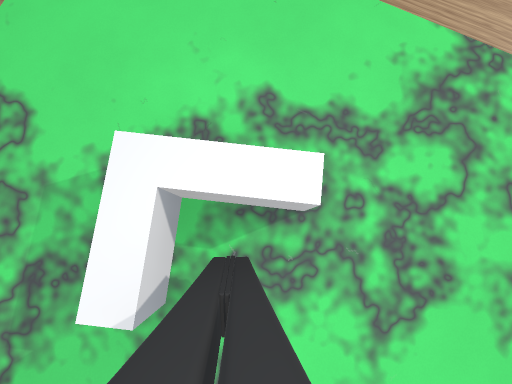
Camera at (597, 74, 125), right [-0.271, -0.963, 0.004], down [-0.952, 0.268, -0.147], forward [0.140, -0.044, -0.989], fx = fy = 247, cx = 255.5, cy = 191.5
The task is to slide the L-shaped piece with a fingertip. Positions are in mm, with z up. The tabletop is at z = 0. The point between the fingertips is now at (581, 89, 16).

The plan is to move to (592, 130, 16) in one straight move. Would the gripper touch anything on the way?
Yes

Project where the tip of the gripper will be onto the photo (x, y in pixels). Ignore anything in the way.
(131, 275)

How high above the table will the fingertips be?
16 mm
